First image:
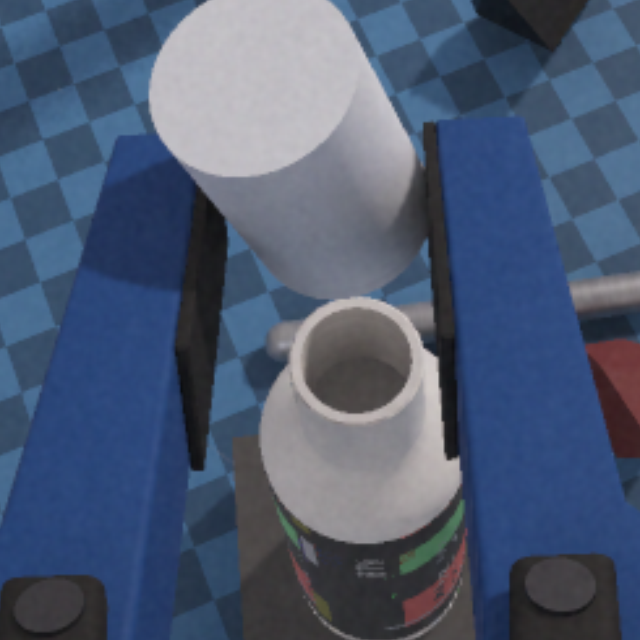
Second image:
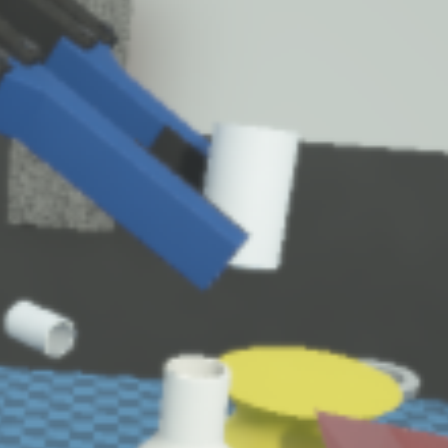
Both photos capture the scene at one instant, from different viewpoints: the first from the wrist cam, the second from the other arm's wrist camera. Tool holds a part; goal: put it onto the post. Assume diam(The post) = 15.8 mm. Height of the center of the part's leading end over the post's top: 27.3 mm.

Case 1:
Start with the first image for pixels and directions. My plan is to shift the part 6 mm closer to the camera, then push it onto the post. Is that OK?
Not yet. Swing the part's tail end 12° right, pivoting on its bottom. Then make that move, and guide it straight on.

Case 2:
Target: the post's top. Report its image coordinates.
[356, 359]

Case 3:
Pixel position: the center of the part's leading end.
[342, 212]

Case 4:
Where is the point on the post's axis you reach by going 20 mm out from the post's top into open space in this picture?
[348, 292]

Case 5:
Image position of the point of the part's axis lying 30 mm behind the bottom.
[254, 80]

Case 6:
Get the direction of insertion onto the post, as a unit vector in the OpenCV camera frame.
[0.05, 0.51, 0.86]

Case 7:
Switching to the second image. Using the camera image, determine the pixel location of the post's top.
[198, 367]

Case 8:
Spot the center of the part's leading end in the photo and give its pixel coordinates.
[235, 262]

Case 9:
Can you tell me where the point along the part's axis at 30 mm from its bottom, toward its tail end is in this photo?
[256, 131]

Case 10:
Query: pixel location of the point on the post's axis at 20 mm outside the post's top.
[207, 288]

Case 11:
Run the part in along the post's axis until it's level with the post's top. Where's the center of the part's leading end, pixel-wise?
[221, 372]

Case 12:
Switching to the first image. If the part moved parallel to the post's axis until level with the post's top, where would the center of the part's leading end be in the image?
[354, 312]
